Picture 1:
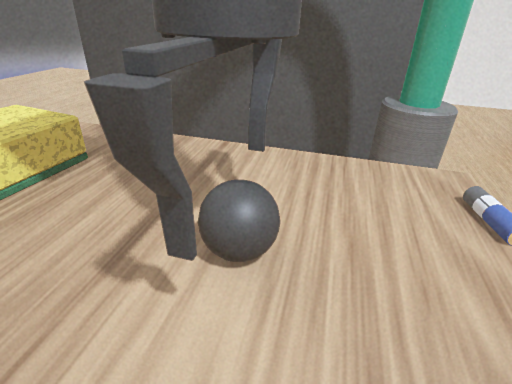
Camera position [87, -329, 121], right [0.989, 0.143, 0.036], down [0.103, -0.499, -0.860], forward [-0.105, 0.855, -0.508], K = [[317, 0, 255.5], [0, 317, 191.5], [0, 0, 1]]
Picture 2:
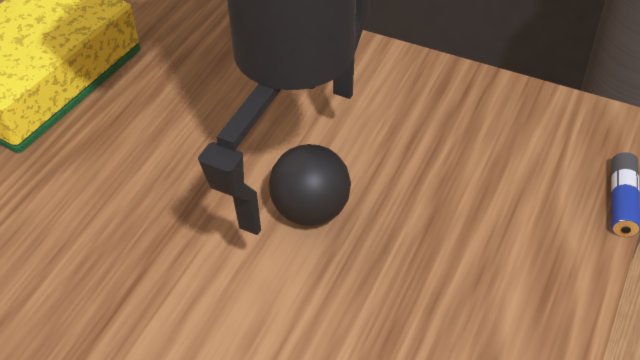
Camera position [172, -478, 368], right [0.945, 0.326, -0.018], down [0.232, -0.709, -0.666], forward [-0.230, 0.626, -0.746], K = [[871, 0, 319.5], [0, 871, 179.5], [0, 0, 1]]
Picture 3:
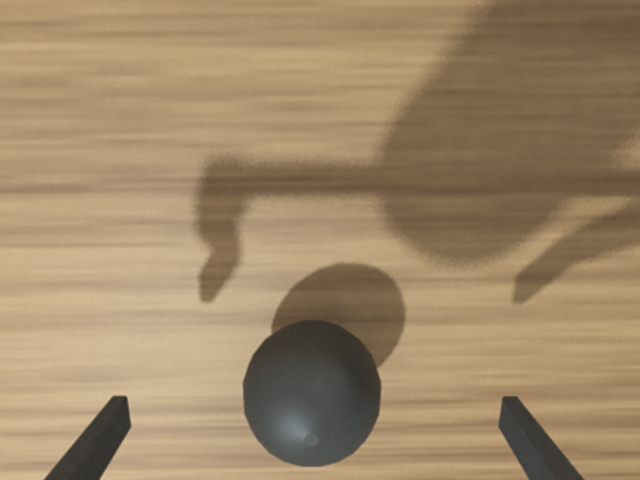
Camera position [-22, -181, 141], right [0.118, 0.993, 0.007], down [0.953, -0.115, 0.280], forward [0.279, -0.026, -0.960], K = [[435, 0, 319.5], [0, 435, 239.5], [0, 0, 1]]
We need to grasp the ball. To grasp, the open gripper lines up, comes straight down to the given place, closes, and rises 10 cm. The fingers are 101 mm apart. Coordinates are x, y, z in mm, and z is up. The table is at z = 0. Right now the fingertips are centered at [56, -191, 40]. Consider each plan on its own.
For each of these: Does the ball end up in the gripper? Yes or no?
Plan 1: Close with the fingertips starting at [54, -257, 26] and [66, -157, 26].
Yes
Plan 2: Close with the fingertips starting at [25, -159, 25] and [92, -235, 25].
Yes
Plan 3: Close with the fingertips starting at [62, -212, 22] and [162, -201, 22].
No
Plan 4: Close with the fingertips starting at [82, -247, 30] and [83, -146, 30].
No
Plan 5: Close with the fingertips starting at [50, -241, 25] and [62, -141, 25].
Yes
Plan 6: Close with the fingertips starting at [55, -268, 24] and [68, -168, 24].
Yes
